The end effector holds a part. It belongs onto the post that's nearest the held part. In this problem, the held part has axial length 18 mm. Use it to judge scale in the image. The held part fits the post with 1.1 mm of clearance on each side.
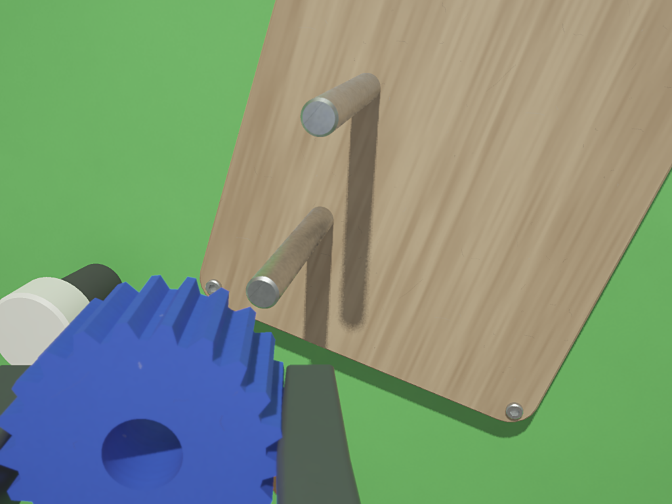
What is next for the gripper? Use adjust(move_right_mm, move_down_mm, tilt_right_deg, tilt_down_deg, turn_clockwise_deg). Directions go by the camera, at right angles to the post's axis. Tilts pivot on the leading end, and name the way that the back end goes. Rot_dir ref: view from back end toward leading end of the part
adjust(-0.1, 3.6, -15, 6, 0)
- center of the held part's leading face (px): (171, 383)
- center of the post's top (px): (261, 293)
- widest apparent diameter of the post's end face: 30 px
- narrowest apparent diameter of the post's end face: 26 px
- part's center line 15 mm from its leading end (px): (148, 439)
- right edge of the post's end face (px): (275, 295)
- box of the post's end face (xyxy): [247, 280, 275, 307]
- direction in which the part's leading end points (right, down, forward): [-0.06, -0.24, 0.97]
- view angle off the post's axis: 30°
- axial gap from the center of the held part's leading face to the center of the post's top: 41 mm
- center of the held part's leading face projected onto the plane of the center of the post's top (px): (261, 276)
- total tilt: 16°
